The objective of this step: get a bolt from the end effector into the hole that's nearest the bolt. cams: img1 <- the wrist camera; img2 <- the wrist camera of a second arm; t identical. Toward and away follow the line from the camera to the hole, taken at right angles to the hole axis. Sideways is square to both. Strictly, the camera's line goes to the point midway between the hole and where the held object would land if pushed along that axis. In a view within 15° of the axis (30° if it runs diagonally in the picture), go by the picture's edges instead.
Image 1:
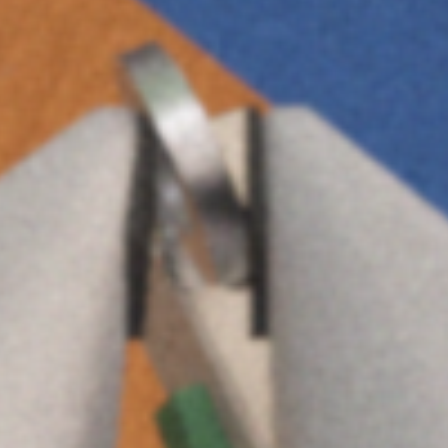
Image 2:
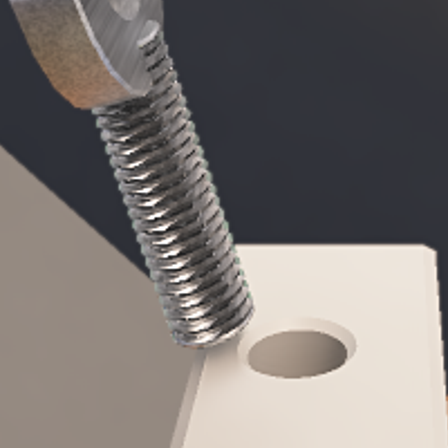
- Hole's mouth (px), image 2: (297, 346)
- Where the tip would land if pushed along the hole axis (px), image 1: (186, 274)
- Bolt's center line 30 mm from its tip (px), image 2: (111, 26)
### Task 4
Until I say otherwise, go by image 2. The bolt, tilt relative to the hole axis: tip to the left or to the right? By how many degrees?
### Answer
Right, 16°
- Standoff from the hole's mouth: 2.4 mm
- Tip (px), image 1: (189, 266)
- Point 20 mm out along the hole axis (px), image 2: (296, 139)
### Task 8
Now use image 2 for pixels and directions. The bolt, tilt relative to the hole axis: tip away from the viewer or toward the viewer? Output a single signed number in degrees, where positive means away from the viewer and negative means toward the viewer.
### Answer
3
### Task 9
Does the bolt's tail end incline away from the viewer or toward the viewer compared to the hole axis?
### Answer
Toward
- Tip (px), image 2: (214, 323)
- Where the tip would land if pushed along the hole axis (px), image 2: (215, 347)
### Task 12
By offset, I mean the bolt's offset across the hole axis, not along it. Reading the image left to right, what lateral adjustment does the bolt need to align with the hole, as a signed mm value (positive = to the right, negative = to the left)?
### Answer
+7.5 mm
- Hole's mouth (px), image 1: (234, 257)
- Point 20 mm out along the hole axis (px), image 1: (268, 183)
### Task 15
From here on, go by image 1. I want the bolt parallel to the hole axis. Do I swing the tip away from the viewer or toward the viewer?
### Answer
Toward
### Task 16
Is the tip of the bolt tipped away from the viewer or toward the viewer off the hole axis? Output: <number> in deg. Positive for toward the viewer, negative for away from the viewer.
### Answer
-15
